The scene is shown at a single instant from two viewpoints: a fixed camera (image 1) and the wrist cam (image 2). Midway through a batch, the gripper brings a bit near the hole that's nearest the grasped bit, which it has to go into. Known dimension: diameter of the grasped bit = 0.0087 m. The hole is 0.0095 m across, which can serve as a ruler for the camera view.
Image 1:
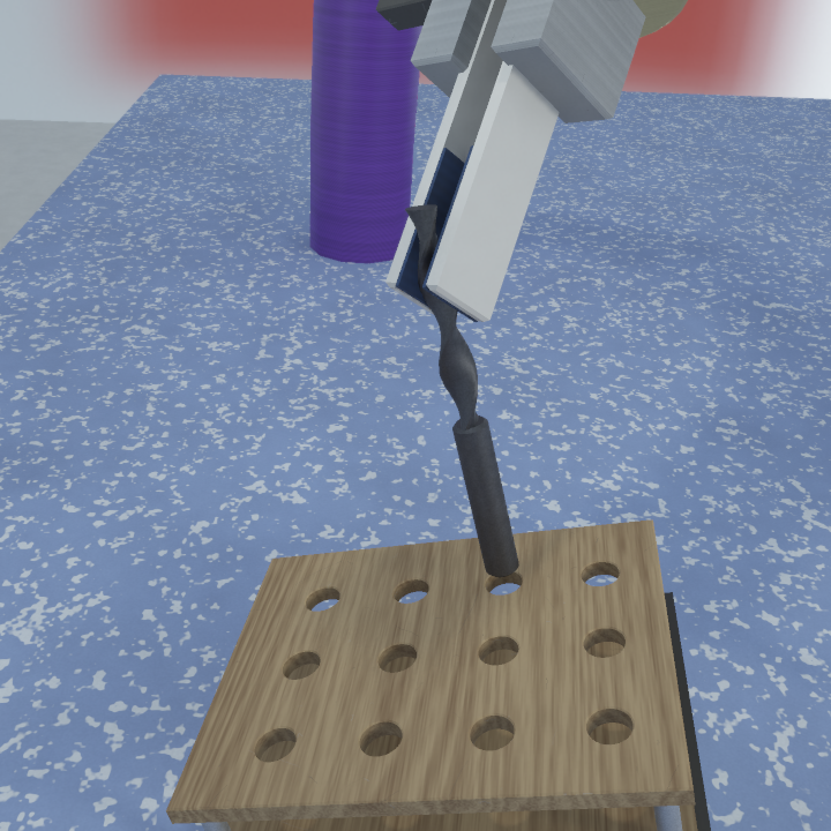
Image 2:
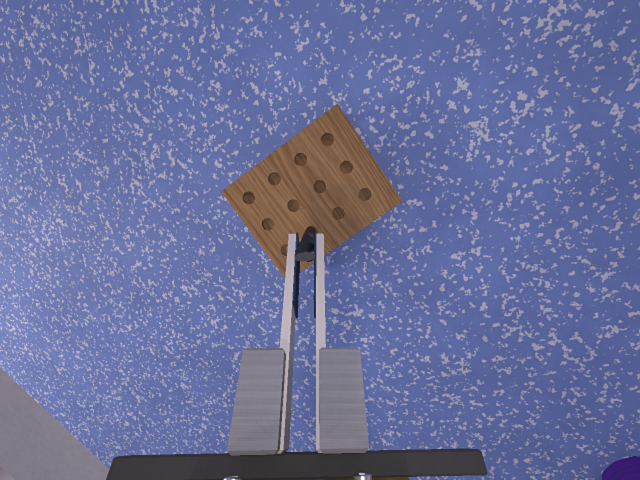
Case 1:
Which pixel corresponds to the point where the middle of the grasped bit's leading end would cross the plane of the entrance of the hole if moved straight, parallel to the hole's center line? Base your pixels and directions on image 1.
(505, 583)
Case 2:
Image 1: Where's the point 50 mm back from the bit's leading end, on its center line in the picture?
(462, 392)
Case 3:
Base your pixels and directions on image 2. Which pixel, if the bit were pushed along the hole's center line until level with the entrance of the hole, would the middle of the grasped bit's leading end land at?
(311, 231)
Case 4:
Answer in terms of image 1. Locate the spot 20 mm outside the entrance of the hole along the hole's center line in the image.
(489, 518)
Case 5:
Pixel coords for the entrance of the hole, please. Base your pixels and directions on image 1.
(503, 581)
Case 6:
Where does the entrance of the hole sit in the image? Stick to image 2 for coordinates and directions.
(312, 231)
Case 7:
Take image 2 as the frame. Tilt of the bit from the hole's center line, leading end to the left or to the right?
Left
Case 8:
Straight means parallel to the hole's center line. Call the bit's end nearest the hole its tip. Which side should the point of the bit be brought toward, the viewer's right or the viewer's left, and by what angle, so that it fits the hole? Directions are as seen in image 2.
The viewer's right, 2°
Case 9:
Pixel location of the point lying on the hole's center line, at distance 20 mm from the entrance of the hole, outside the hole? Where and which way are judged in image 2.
(310, 233)
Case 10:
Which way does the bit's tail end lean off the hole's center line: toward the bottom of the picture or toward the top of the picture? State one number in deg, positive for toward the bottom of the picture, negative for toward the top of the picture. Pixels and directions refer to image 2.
+2
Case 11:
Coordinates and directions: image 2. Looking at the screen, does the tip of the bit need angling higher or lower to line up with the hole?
Lower
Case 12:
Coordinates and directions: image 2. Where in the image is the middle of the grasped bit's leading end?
(310, 232)
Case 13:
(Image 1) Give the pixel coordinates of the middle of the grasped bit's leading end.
(502, 569)
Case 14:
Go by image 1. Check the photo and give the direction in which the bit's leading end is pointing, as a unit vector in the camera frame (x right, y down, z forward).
[0.22, 0.89, 0.41]
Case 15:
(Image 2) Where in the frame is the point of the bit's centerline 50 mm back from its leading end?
(308, 241)
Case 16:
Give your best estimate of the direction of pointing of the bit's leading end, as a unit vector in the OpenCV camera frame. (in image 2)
[-0.02, -0.16, 0.99]
